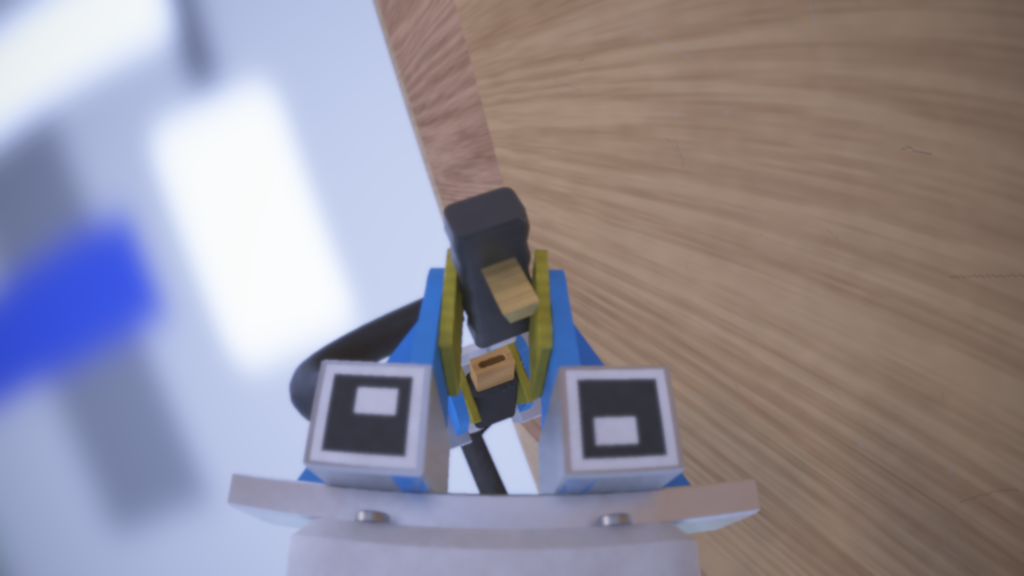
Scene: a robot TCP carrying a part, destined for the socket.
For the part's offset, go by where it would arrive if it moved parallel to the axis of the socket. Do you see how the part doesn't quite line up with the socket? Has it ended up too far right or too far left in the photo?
It's ended up too far right.
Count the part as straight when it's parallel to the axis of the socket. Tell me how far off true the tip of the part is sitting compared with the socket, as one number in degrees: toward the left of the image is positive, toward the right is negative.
-5°
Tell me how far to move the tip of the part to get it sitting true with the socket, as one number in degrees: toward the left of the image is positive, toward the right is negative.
5°
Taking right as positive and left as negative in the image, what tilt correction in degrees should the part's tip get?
-5°
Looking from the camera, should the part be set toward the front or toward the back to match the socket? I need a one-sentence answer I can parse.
It should be set toward the back.
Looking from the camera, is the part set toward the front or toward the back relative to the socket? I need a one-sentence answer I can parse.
It is set toward the front.
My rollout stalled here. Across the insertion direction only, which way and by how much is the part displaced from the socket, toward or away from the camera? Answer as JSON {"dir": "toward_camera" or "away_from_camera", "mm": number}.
{"dir": "toward_camera", "mm": 1.6}
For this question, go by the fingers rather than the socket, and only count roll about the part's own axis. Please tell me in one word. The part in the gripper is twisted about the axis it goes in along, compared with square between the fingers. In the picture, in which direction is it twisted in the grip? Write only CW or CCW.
CCW
